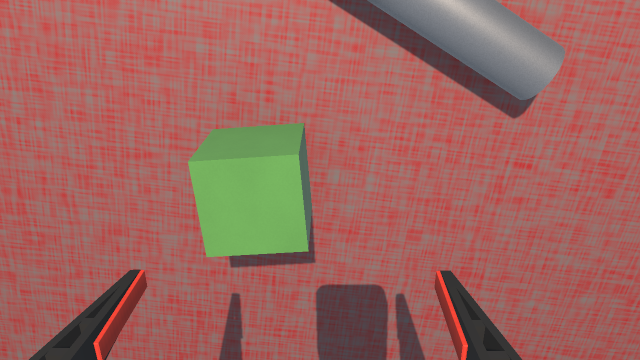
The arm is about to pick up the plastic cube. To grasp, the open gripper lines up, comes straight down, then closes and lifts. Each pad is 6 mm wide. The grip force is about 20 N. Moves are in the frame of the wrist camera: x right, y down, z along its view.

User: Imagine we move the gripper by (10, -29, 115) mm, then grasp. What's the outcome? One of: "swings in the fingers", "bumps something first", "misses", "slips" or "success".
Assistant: bumps something first

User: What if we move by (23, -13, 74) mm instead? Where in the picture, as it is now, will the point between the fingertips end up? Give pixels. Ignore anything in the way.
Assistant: (349, 217)

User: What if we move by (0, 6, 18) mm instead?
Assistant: (293, 284)

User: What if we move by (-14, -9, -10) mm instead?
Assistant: (238, 255)

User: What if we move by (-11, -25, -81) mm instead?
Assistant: (180, 221)
